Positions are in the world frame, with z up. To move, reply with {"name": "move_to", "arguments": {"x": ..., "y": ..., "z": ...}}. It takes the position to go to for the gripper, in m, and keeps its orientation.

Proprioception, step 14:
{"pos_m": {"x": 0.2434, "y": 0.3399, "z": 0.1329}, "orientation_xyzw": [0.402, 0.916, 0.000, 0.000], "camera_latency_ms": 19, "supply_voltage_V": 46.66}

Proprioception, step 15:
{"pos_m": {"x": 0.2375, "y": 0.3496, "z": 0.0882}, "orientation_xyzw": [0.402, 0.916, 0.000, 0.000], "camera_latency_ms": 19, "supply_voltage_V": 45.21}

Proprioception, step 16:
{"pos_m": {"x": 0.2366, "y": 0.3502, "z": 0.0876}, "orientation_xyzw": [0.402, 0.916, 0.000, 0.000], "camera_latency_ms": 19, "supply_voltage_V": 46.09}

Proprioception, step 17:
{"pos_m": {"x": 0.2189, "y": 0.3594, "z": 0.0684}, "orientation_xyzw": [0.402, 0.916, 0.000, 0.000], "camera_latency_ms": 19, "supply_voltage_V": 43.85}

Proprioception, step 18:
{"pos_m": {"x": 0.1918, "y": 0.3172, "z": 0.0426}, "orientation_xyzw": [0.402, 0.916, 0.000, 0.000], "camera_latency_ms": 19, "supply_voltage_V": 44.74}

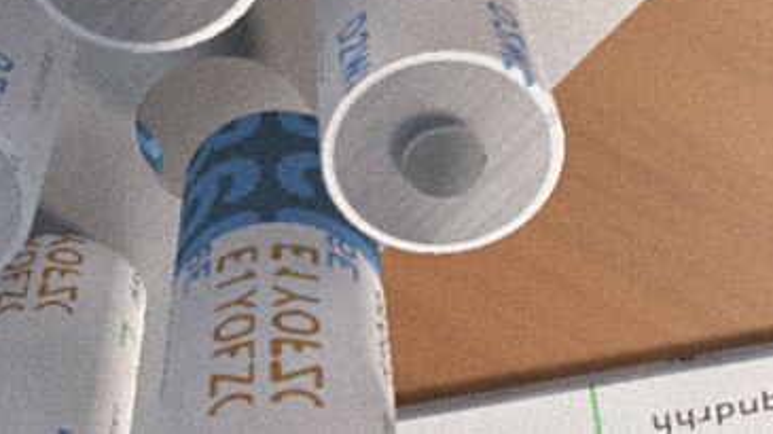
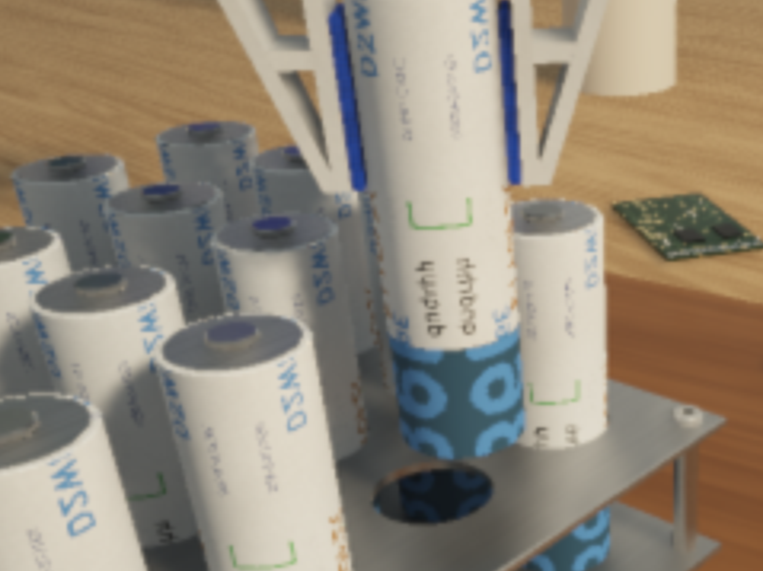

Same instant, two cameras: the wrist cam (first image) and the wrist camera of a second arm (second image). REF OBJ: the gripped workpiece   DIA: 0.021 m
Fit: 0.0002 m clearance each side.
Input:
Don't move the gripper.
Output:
{"name": "move_to", "arguments": {"x": 0.1918, "y": 0.3172, "z": 0.0426}}

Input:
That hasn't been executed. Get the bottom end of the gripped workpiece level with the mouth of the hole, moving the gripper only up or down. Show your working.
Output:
Now at {"x": 0.1918, "y": 0.3172, "z": 0.0426}
Move by {"x": 0.0000, "y": 0.0000, "z": -0.0117}
x: 0.1918 + 0.0000 = 0.1918
y: 0.3172 + 0.0000 = 0.3172
z: 0.0426 - 0.0117 = 0.0309
So: {"name": "move_to", "arguments": {"x": 0.1918, "y": 0.3172, "z": 0.0309}}
